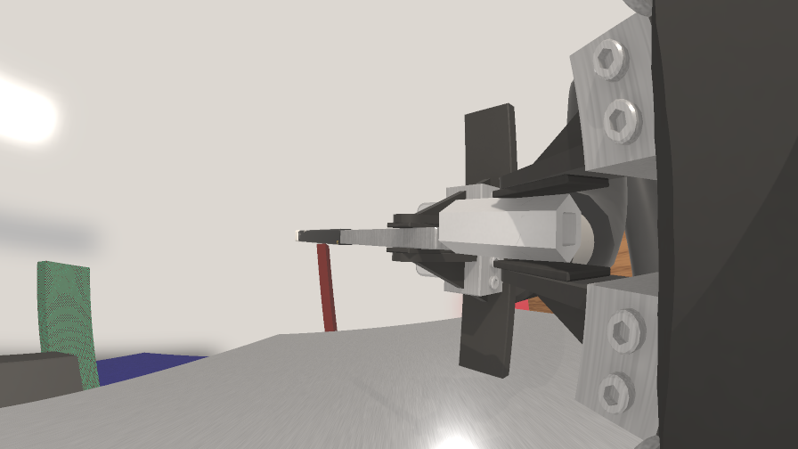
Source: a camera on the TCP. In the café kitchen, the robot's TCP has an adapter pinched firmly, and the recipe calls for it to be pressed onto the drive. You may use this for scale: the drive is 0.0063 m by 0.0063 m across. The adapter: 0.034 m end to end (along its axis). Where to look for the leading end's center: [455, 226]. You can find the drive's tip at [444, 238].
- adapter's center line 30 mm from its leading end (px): [554, 228]
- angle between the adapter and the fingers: 23 deg
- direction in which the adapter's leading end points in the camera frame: [-0.58, -0.01, 0.81]
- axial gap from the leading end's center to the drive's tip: 6 mm
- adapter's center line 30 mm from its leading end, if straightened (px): [548, 223]
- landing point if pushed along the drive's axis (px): [442, 227]
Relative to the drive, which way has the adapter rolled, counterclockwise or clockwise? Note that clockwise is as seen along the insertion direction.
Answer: counterclockwise
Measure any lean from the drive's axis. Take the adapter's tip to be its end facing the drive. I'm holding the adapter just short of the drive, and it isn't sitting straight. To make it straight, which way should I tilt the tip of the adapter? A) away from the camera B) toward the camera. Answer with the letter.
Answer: A
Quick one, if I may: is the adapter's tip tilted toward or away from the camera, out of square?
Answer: Toward
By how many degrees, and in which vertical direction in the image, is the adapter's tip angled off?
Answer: 2° up
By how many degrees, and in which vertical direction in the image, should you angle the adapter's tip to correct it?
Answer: 2° down
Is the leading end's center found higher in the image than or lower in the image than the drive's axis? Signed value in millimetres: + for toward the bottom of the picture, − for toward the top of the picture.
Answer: -3
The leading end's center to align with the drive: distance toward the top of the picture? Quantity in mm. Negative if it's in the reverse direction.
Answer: -3
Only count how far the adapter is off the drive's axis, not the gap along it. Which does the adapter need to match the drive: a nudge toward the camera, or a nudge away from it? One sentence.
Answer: It needs a nudge away from the camera.
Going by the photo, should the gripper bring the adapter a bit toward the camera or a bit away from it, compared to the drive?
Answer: A bit away from the camera, 1 mm.
